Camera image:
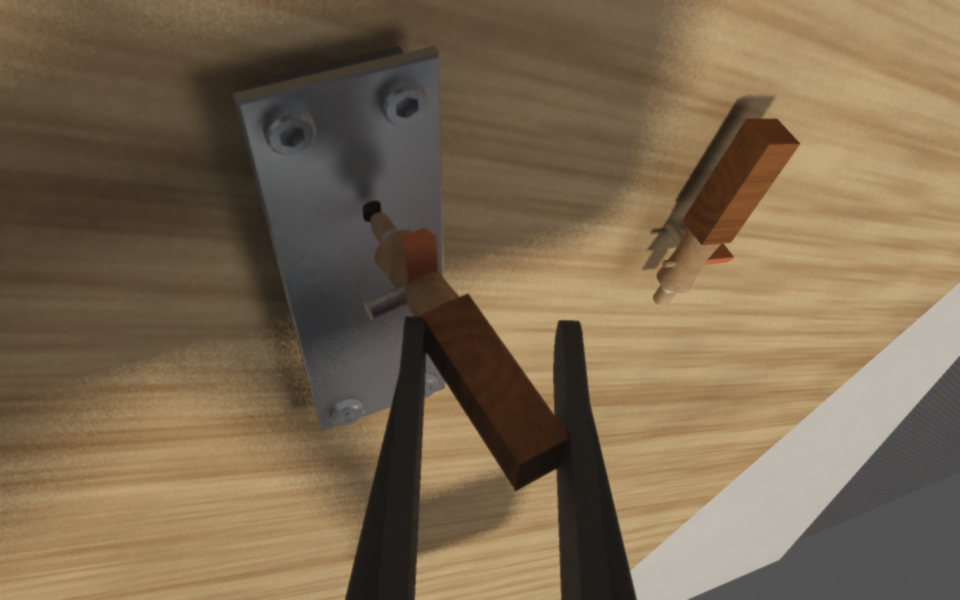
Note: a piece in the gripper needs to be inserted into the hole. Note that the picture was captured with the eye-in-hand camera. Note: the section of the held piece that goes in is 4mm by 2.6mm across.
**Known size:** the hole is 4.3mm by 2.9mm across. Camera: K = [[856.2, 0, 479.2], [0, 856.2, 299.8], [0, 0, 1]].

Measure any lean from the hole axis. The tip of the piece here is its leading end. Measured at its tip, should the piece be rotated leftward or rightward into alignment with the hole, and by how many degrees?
Rightward, 7°

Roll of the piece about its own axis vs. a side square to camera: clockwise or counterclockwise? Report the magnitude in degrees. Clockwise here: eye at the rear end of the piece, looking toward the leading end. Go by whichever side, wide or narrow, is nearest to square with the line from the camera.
clockwise, 18°

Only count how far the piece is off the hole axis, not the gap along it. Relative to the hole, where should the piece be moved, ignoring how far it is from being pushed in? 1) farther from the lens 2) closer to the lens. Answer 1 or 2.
1

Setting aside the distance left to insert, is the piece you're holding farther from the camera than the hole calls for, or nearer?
Nearer

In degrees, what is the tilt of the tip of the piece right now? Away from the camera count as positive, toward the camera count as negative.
-3°

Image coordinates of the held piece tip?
x=377, y=220

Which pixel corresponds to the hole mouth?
x=372, y=211

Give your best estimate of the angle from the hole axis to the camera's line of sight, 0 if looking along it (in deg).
48°

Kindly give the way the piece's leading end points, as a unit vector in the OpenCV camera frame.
[-0.51, -0.71, 0.49]

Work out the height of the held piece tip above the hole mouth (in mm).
3.1 mm

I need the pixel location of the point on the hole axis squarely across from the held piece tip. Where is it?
x=378, y=226

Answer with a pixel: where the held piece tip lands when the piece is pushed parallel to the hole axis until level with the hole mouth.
x=371, y=206
